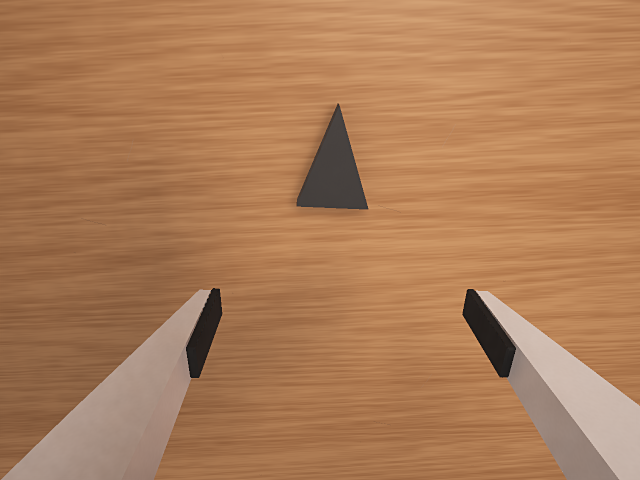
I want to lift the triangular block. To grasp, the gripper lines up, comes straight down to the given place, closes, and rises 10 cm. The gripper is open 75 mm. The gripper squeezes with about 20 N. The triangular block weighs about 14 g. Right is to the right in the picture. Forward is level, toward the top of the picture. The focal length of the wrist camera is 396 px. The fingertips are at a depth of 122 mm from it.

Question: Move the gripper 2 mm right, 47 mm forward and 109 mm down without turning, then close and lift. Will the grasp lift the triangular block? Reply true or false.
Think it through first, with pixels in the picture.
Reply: Open fingertips: (260, 105) and (406, 107)
Their height above the table: 9 mm
Way in: clear.
The fingers overlap it by 5 mm from their tips.
Width at the pads: 3 mm
Once gripped, the pads press on it about 20° from head-on.
Weight: about 14 g
Center of mass: (334, 172), 33 mm horizontally from the middle of where it's gripped
The pads can hold that.
Answer: true
